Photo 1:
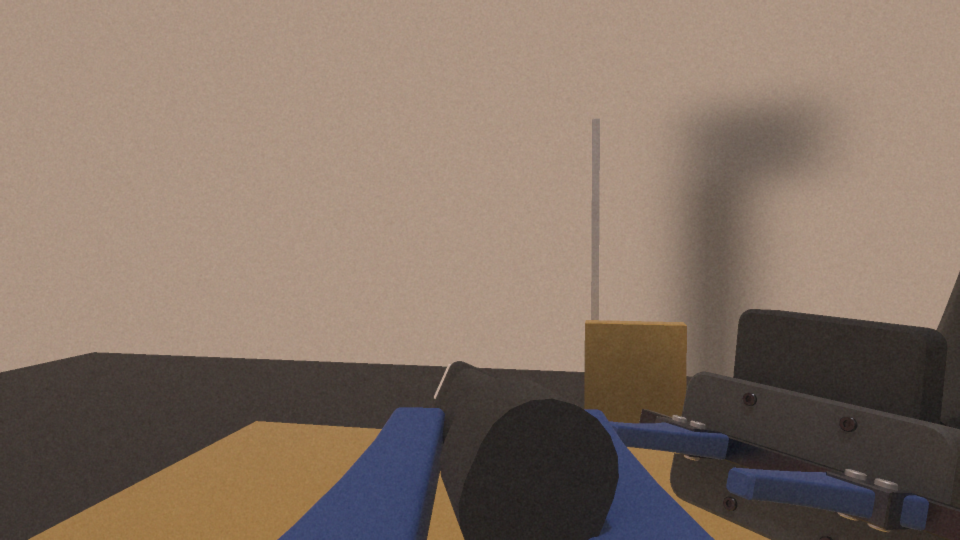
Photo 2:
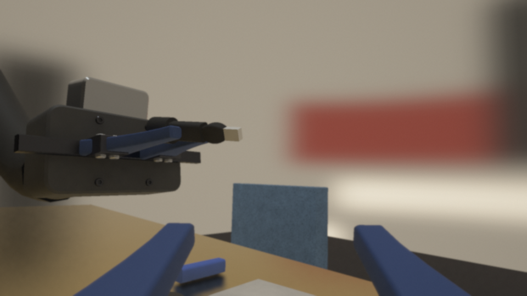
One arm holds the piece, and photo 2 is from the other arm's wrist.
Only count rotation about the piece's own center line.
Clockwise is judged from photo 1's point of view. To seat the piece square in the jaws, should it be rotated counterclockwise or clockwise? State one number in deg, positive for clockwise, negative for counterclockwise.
-24.2
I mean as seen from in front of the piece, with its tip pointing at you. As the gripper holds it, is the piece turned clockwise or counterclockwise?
counterclockwise
